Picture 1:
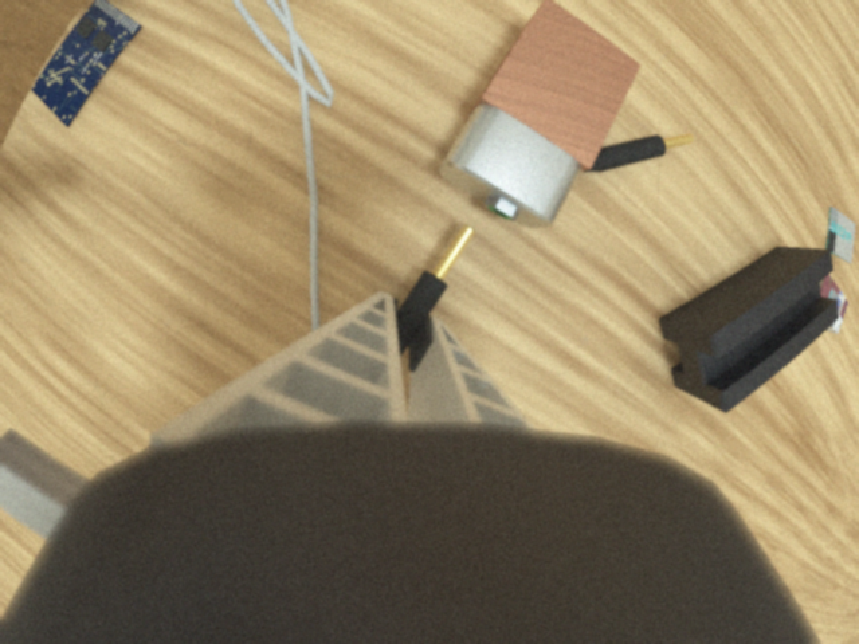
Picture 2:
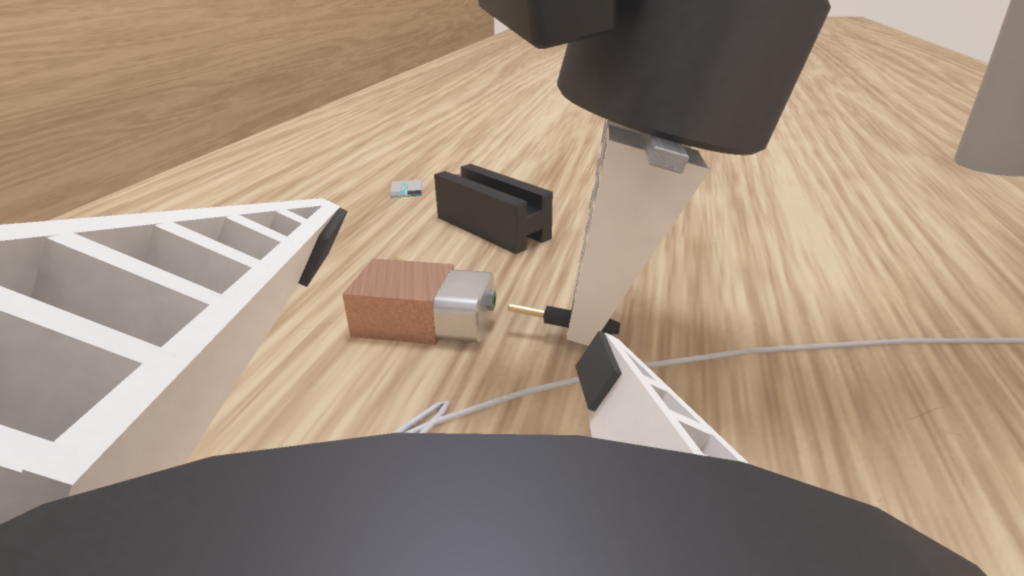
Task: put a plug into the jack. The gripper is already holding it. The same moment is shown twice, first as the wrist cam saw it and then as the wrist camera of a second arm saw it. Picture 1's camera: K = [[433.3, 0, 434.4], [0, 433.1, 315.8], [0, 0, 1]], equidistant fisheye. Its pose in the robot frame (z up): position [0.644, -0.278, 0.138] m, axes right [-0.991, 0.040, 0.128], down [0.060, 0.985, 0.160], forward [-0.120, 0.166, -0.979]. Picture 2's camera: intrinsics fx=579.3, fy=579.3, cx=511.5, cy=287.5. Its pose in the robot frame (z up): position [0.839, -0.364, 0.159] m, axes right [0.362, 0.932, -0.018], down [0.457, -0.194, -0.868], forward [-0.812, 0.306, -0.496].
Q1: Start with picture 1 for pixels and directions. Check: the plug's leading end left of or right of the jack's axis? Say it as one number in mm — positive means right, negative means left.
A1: -5.3

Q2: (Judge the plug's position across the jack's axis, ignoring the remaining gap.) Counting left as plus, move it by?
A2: -5.3 mm

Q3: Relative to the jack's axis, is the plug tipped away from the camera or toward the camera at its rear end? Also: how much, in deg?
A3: Away, 4°

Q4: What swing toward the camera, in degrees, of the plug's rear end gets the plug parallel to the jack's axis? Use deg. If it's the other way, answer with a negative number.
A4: 4

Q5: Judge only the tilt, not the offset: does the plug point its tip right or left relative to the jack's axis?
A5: Right

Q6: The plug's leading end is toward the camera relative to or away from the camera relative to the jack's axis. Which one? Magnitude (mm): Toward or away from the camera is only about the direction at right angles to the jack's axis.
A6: Toward, 0.9 mm
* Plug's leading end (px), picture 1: (470, 226)
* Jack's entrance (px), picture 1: (499, 212)
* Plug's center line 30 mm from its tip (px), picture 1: (414, 311)
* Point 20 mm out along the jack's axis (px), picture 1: (466, 271)
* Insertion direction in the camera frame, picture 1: [0.49, -0.87, -0.08]
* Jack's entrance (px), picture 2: (494, 300)
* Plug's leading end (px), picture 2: (508, 307)
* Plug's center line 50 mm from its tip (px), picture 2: (612, 327)
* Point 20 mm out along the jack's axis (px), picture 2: (534, 303)
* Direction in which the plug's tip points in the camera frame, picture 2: [-0.97, -0.18, 0.18]
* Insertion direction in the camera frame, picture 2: [-0.98, -0.07, 0.16]
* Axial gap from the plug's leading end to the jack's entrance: 8.0 mm
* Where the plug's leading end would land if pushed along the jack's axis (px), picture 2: (492, 305)
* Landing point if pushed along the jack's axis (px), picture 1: (484, 203)
